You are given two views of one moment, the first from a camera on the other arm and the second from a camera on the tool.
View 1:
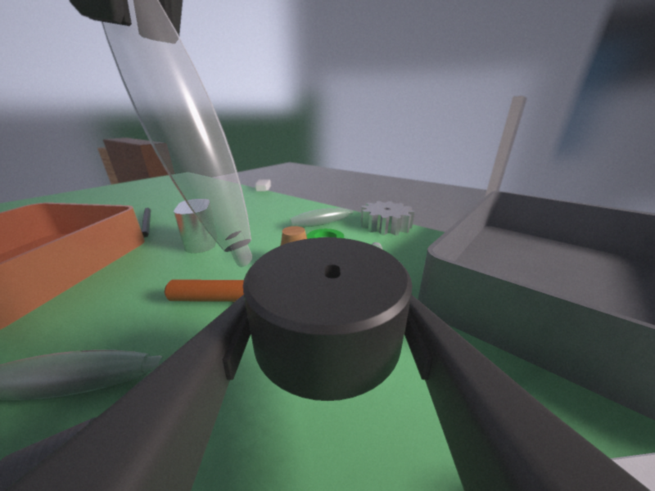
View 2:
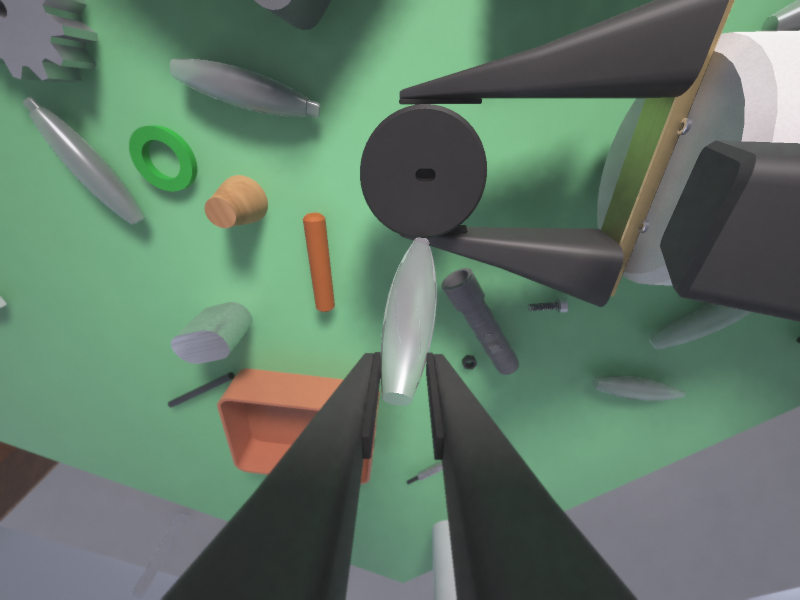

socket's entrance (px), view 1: (332, 271)
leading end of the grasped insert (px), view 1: (245, 262)
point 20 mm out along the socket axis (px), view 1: (333, 203)
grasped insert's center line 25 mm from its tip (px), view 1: (206, 174)
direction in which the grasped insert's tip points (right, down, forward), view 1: [0.28, 0.89, 0.35]
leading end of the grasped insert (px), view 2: (421, 240)
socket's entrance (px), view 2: (425, 174)
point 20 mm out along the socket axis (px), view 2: (426, 186)
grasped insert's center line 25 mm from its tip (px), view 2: (414, 284)
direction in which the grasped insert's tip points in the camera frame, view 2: [0.14, -0.74, 0.66]
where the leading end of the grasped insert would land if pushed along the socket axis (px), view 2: (421, 238)
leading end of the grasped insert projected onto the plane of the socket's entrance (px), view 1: (247, 270)
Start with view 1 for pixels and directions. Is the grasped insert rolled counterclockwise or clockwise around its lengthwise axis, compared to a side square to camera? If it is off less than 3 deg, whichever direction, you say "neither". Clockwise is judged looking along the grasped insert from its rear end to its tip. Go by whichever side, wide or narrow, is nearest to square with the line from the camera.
clockwise
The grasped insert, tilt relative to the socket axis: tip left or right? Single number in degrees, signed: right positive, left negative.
15
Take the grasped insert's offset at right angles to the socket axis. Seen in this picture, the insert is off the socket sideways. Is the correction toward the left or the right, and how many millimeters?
Toward the right, 23.9 mm
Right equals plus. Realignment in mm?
23.9 mm
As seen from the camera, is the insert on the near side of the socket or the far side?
far
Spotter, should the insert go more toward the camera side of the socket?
Yes
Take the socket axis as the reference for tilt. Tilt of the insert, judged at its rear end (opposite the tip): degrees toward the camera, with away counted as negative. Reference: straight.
-8°
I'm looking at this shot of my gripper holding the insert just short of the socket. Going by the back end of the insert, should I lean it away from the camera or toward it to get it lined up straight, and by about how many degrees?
Toward the camera, 8°
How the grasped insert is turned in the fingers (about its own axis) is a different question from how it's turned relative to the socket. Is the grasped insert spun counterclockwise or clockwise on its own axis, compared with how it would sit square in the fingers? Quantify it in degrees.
2 deg counterclockwise
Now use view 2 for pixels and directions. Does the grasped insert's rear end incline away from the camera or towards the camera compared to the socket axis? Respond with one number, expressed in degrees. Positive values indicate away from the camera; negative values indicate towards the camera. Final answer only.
16
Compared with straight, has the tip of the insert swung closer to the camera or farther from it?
closer
